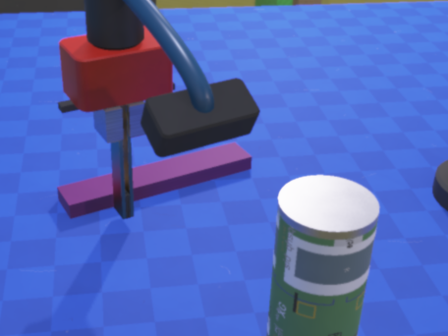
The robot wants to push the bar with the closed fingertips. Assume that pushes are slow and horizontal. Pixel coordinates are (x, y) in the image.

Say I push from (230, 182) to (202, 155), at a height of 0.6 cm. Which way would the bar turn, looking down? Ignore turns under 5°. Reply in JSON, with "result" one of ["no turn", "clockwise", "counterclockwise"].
{"result": "counterclockwise"}
